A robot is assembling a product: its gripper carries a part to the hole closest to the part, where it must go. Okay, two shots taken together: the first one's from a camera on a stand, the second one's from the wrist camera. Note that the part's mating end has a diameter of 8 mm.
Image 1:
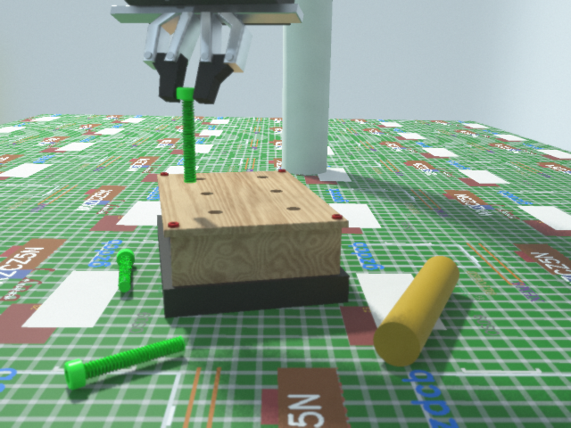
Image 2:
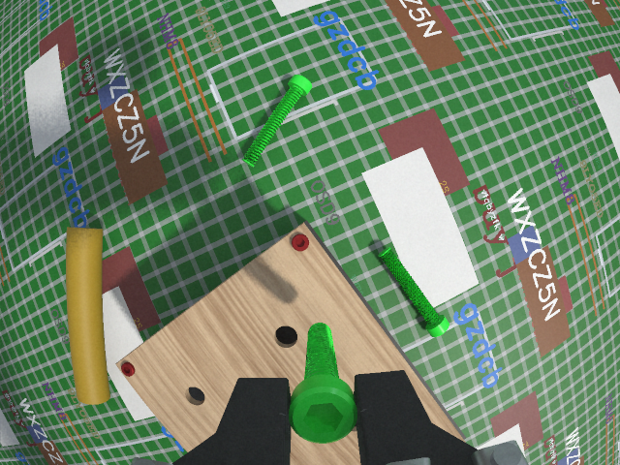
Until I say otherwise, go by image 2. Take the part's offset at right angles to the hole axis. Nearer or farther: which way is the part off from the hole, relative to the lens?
Nearer
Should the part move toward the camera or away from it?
away
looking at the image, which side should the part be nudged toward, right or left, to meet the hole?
left
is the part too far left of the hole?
no
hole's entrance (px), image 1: (215,212)
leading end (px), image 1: (190,181)
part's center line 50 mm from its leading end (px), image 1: (187,97)
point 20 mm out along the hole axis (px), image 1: (215,180)
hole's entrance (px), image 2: (285,336)
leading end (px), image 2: (319,333)
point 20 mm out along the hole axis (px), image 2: (280,354)
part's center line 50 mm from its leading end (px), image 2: (322,404)
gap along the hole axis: 19.1 mm
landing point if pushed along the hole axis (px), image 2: (319,319)
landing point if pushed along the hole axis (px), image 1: (191,212)
